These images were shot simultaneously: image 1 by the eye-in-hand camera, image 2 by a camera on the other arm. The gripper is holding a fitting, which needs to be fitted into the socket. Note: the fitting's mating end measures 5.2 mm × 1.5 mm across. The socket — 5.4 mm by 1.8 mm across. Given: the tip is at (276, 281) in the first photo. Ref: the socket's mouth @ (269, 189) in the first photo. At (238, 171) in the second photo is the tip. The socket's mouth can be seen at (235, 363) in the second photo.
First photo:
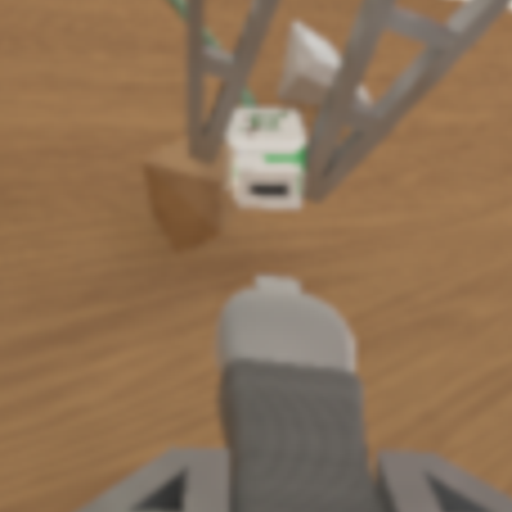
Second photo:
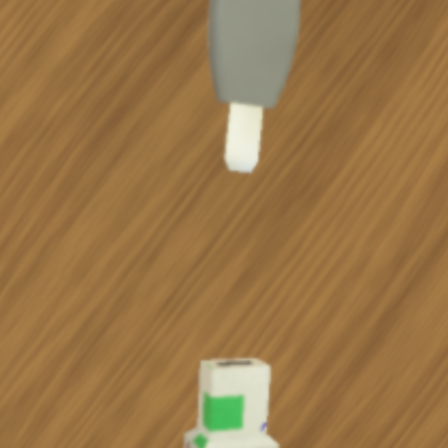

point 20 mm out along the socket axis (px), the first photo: (277, 234)
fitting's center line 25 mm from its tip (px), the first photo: (283, 345)
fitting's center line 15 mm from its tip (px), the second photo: (248, 74)
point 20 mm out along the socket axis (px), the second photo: (241, 230)
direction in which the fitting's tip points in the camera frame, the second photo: [-0.10, 0.99, 0.03]
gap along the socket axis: 29.0 mm
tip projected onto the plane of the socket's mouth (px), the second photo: (230, 358)
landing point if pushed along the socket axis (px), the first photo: (265, 209)
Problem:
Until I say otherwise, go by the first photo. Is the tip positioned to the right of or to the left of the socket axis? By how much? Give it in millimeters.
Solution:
1.1 mm left
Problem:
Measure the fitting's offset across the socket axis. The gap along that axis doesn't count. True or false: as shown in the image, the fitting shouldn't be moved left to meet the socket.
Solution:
True
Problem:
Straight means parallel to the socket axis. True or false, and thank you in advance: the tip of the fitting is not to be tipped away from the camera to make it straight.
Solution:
True
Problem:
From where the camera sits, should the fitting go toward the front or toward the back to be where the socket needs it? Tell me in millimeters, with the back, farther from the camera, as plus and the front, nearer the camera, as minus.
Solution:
-3.0 mm
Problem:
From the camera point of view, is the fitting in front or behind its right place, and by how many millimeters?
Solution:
Behind, 3.0 mm
